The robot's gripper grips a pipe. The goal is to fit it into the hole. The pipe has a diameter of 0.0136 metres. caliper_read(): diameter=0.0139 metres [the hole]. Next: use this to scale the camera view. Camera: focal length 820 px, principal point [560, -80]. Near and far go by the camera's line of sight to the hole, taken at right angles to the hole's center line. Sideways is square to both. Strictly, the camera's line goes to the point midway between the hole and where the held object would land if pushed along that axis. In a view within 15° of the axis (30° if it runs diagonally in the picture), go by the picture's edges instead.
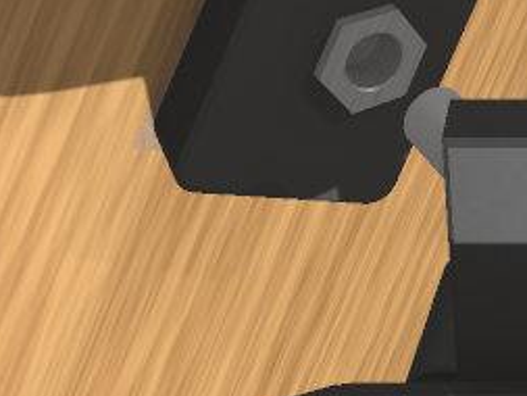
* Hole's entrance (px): [375, 62]

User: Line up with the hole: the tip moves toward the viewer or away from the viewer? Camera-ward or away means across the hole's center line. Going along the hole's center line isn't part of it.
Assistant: Toward
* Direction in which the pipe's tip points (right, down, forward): [-0.59, -0.30, 0.75]
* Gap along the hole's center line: 24.6 mm
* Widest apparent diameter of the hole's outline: 62 px
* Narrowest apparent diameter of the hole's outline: 48 px
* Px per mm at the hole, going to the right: 4.5
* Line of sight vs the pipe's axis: 42°

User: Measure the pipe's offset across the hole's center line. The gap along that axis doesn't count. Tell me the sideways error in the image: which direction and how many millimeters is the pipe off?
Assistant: Right, 0.7 mm

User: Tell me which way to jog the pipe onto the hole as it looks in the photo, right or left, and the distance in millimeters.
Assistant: Left, 0.7 millimeters
